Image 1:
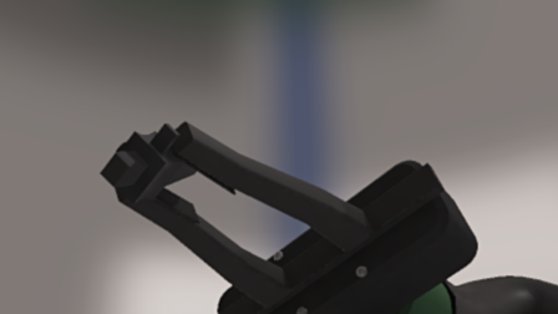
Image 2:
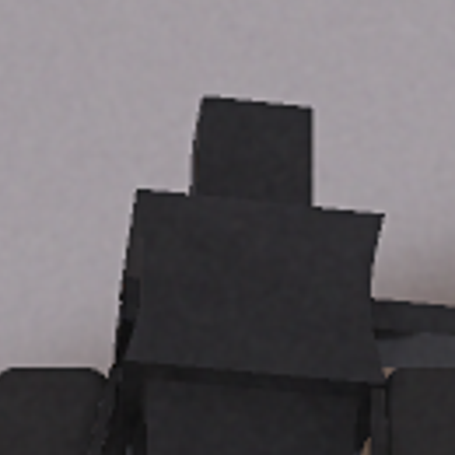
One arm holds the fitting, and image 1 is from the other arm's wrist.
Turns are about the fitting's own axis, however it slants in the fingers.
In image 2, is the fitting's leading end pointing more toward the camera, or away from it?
Away
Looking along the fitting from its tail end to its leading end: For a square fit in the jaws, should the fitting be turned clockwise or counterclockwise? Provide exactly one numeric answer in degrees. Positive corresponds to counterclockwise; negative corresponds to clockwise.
9.9
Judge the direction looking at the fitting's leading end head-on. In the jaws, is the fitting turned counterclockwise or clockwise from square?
Counterclockwise
